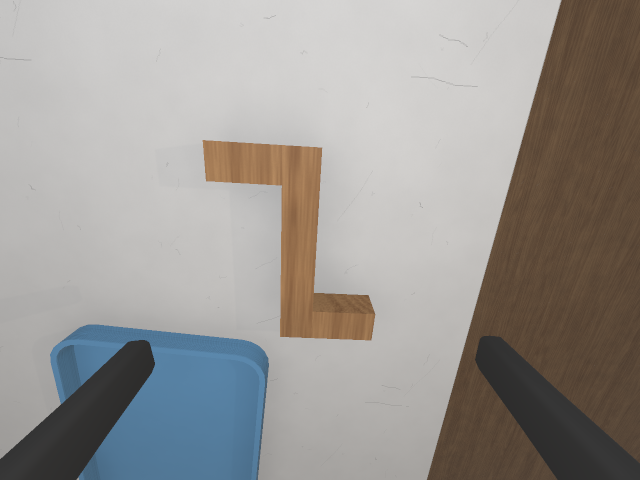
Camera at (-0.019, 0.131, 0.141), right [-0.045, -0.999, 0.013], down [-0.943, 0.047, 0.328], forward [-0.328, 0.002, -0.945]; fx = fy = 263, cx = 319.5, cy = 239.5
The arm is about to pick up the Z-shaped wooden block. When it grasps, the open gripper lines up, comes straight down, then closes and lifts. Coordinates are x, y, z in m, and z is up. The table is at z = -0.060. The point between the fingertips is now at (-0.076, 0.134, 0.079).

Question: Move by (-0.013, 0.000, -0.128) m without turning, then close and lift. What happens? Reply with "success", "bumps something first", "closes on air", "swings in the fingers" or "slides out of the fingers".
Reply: success

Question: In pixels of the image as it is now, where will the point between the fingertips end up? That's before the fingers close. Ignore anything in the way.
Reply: (317, 244)

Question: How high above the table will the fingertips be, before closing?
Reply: 0.010 m
